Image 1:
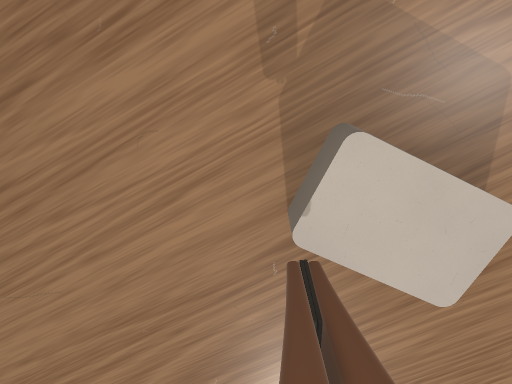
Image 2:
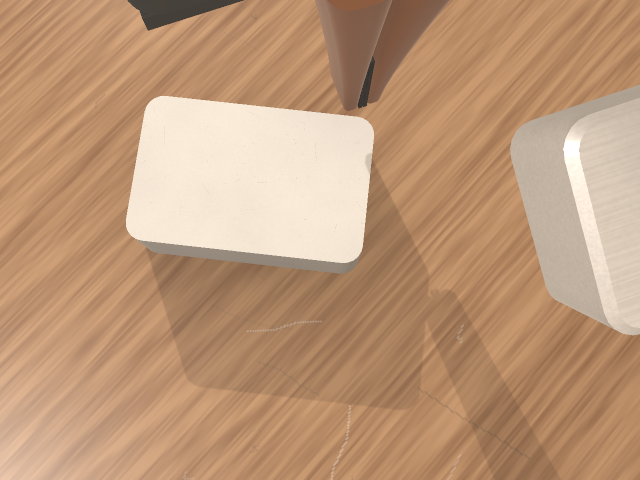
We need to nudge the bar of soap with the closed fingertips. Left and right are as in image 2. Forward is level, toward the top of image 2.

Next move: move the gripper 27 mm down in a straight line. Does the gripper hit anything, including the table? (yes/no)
yes
